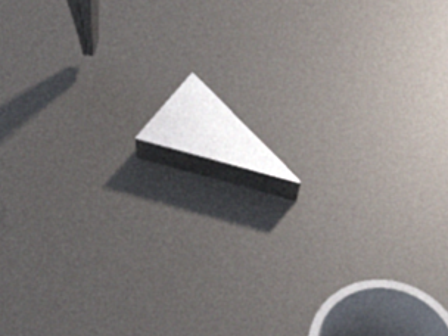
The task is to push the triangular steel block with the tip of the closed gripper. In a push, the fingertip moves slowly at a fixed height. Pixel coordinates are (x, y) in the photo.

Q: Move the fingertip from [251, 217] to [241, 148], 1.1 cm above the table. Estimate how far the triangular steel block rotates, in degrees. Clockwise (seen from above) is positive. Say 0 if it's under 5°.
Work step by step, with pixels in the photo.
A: In the photo, it goes mostly up.
The center of mass is at [208, 139].
The push's line passes right of the center of mass.
Pushing up, right of the center of mass, turns it counterclockwise.
Answer: -30
